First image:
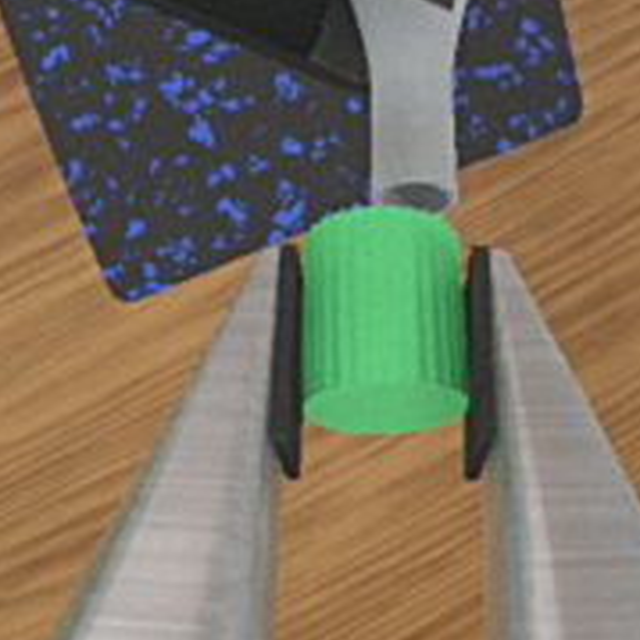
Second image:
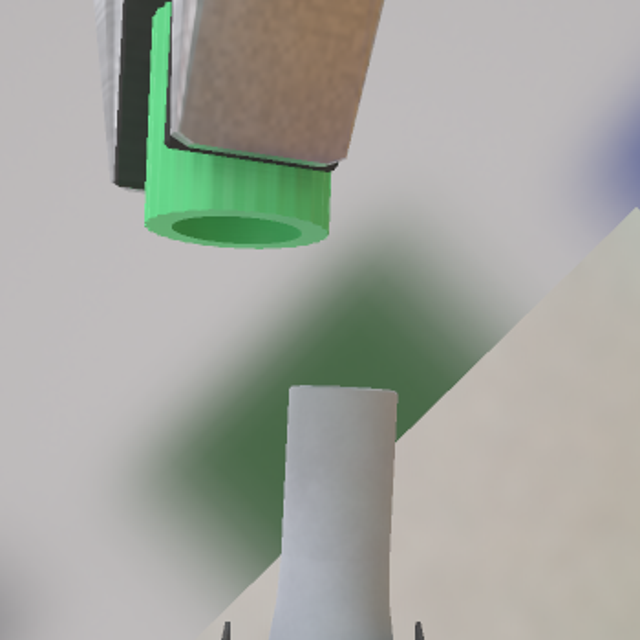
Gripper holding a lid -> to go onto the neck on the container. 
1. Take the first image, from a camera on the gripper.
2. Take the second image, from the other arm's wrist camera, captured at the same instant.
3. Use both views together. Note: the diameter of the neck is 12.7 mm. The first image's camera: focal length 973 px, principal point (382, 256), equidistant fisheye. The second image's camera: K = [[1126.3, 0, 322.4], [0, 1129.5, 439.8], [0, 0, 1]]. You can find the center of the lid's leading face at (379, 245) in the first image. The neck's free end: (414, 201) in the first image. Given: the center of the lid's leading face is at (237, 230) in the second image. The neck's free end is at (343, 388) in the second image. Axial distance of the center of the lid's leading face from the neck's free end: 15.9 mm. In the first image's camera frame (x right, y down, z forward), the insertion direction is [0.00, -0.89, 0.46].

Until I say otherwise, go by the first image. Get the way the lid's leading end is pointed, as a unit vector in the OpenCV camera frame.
[-0.03, -0.89, 0.46]
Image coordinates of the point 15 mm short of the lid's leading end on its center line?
(384, 355)
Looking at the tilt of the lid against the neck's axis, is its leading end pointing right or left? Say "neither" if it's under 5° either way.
neither
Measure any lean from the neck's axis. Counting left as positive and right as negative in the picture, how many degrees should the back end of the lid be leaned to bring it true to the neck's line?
2°
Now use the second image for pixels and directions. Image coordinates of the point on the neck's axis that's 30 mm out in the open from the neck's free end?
(356, 132)
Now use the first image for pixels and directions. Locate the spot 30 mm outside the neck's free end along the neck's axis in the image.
(418, 392)
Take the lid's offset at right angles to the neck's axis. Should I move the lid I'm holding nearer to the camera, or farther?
I should move it farther.
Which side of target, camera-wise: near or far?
Near.
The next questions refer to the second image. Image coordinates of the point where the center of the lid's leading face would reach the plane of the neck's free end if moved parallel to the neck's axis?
(229, 379)
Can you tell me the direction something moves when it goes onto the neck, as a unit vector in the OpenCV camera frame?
[-0.05, 1.00, 0.00]
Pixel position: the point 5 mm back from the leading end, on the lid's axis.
(238, 184)
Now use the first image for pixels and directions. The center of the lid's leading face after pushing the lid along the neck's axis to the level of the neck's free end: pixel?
(379, 141)
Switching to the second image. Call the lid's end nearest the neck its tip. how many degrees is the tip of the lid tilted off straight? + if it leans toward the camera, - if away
+2°
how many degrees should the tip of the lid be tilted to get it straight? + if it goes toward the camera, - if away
-2°
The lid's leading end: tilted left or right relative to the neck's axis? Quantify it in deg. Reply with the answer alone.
1° right
